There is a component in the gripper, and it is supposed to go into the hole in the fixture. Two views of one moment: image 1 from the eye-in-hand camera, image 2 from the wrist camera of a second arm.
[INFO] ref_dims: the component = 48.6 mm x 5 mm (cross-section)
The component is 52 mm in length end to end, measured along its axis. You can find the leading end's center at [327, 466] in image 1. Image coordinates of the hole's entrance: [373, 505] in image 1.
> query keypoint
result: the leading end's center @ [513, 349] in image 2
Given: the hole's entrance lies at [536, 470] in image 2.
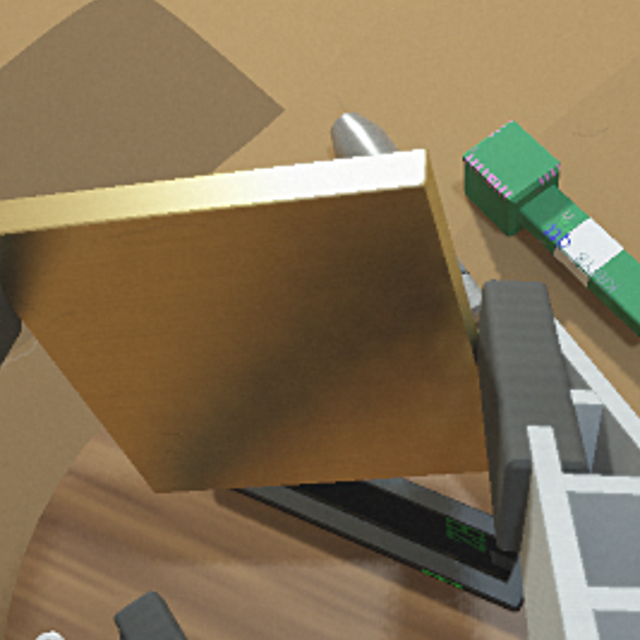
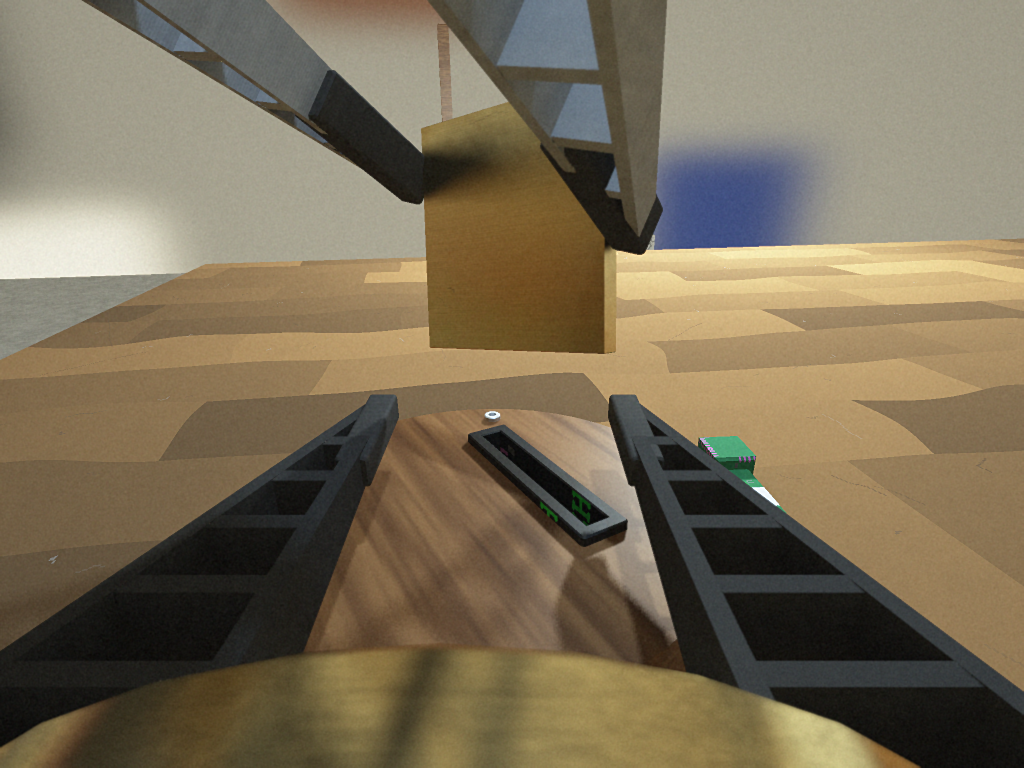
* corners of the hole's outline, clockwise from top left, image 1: [250, 434], [520, 548], [506, 581], [233, 464]
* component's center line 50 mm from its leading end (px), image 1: [193, 206]
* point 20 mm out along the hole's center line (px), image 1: [360, 461]
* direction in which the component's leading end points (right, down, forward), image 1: [0.20, 0.63, 0.75]
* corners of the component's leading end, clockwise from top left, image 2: [429, 347], [443, 346], [616, 352], [604, 354]
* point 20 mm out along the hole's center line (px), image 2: [537, 398]
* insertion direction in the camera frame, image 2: [0.01, 0.93, 0.38]
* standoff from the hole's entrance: 33.2 mm
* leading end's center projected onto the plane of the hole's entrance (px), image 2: [514, 476]
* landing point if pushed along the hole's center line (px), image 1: [355, 539]
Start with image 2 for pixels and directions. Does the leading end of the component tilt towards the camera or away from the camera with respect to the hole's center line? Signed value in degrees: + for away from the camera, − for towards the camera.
-14.4
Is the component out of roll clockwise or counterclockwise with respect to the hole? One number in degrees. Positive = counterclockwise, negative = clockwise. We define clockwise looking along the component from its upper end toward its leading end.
22.9
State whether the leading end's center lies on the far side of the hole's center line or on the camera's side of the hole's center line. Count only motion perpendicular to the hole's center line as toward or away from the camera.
camera's side
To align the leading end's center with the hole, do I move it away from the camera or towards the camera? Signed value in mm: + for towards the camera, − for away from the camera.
-3.0
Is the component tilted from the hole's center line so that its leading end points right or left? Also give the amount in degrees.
right, 0.8 degrees
